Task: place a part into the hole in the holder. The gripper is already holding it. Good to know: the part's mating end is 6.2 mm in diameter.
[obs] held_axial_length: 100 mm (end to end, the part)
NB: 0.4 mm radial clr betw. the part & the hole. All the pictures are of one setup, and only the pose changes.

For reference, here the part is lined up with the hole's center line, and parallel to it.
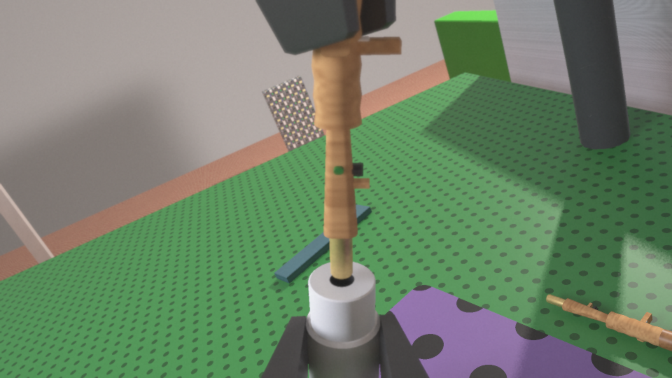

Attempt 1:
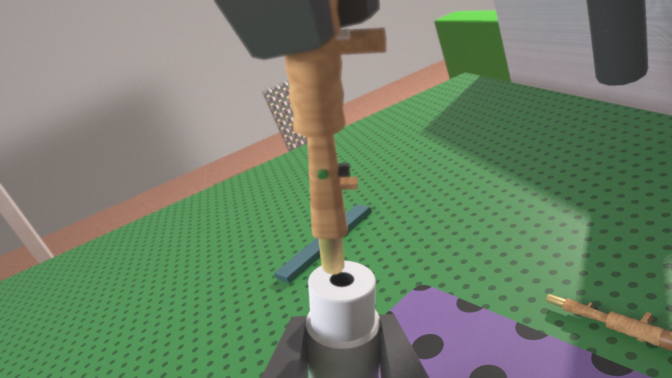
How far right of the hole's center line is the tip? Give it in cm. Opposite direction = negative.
-0.2
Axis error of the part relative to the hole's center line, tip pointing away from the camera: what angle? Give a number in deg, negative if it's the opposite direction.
11
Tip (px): [333, 266]
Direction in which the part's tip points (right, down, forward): [0.06, 0.80, 0.59]

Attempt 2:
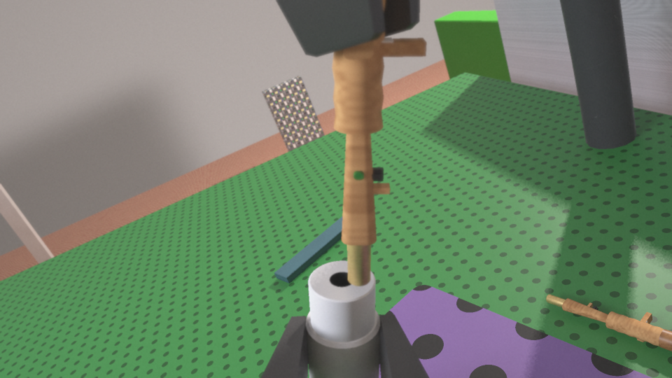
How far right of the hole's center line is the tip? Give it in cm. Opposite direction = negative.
0.5
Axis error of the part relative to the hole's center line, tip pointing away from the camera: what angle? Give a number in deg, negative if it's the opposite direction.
0
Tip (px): [359, 279]
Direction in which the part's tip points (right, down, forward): [0.02, 0.90, 0.44]

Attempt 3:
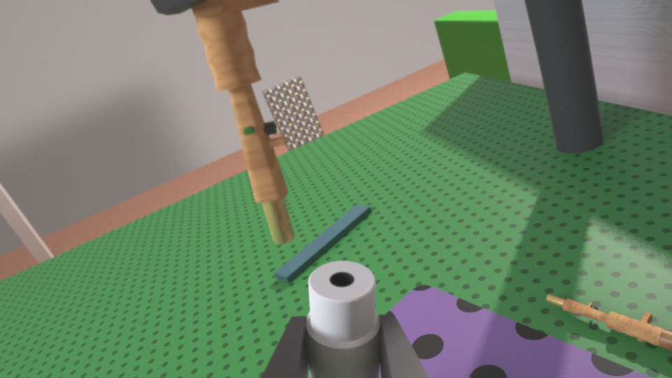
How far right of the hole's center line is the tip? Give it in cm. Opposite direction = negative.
-1.5
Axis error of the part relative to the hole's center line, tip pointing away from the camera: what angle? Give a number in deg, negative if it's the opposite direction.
-5
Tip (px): [284, 238]
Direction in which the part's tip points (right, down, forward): [0.22, 0.91, 0.36]

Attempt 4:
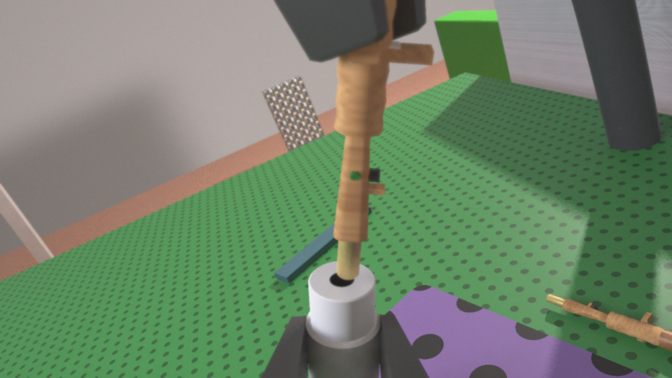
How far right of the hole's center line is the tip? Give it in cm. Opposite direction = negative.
0.2
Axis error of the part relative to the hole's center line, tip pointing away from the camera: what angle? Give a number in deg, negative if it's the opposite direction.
5
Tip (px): [347, 272]
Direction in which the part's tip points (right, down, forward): [-0.05, 0.86, 0.51]

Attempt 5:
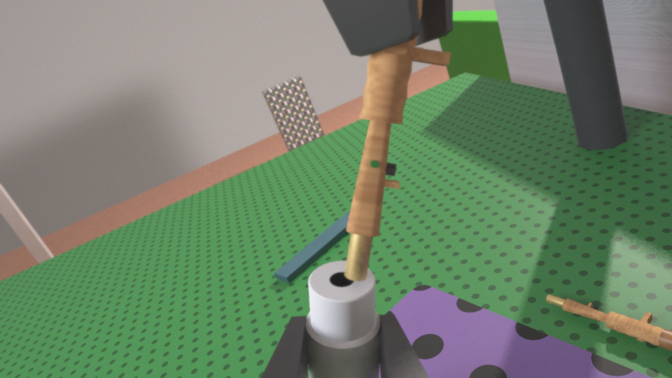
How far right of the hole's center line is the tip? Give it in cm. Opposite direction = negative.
0.4
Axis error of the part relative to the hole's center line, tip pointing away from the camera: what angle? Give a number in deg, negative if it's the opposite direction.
-15
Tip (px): [355, 276]
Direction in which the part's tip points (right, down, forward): [-0.15, 0.97, 0.20]

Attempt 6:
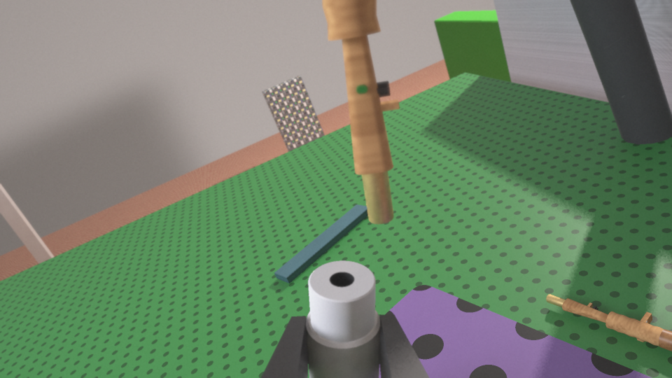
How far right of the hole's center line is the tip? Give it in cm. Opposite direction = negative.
1.0
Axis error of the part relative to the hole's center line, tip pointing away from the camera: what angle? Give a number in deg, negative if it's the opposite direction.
-5
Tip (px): [381, 218]
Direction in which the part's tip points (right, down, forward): [0.17, 0.92, 0.35]

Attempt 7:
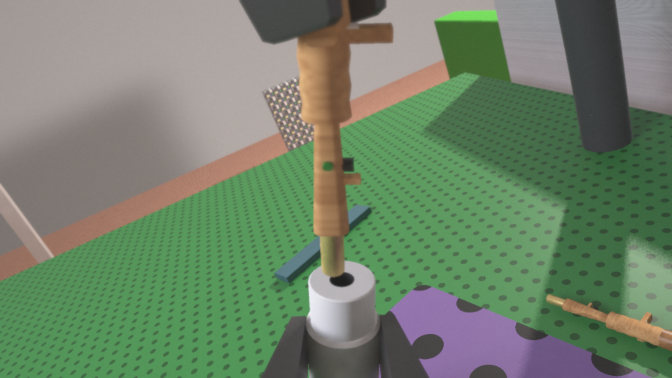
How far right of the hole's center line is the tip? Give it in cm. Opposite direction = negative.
-0.2
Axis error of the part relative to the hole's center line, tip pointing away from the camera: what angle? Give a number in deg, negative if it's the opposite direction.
3
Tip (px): [333, 269]
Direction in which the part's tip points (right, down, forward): [0.03, 0.87, 0.48]
